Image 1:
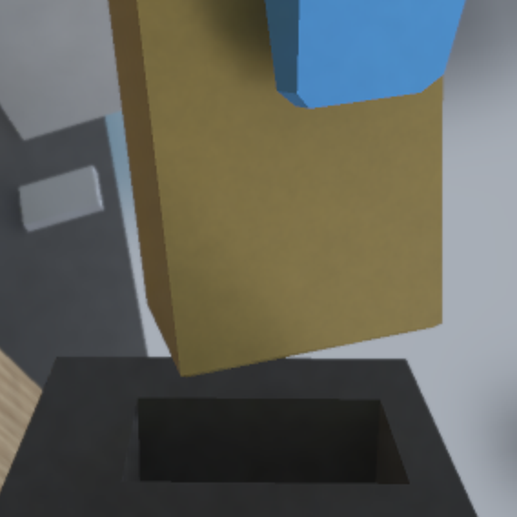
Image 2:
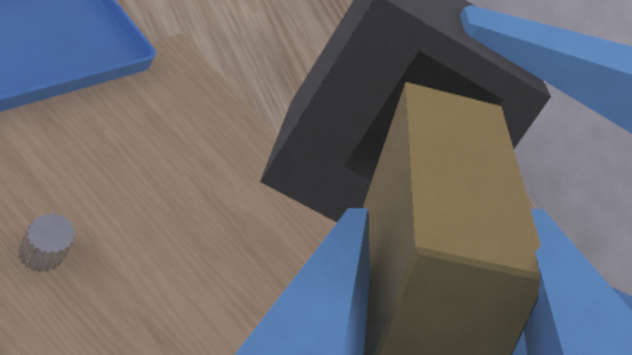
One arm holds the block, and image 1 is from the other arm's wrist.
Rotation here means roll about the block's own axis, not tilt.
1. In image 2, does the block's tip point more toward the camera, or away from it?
Away
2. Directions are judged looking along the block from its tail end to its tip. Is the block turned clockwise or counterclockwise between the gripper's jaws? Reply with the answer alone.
Clockwise
